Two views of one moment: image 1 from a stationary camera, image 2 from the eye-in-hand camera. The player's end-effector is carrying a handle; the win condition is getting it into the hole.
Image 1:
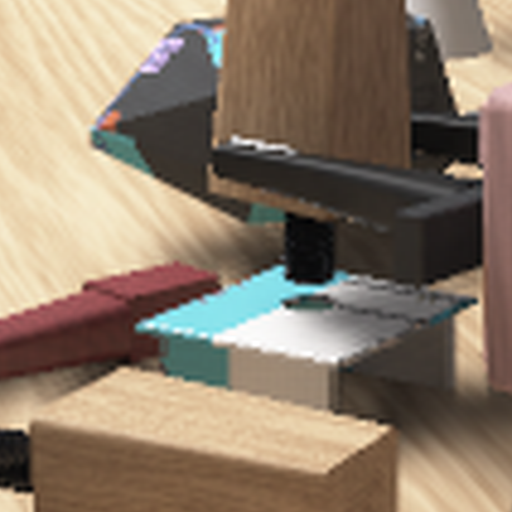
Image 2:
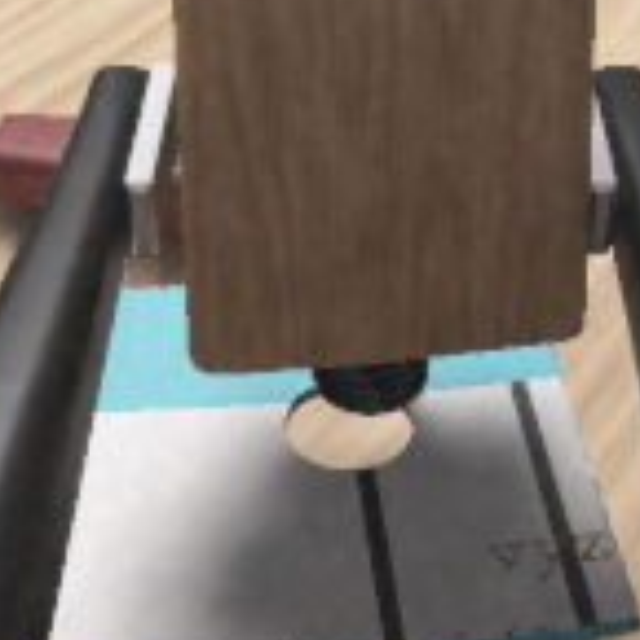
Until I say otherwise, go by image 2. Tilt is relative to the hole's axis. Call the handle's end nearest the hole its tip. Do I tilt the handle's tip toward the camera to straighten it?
Yes.
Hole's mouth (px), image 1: (310, 303)
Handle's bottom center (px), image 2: (370, 373)
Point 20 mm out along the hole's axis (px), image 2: (346, 246)
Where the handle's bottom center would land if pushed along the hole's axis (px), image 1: (309, 299)
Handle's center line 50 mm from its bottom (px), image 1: (316, 16)
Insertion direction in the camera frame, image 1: [-0.02, 0.97, 0.25]
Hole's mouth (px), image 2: (348, 422)
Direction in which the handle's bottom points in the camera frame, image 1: [-0.08, 0.95, 0.30]
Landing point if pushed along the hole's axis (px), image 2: (370, 407)
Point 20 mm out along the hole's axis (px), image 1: (307, 198)
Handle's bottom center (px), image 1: (308, 277)
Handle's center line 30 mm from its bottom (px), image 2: (367, 98)
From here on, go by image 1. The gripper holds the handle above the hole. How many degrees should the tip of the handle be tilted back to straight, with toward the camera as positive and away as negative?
+3°
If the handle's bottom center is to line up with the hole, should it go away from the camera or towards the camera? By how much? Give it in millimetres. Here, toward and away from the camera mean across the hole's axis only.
Towards, 2.6 mm
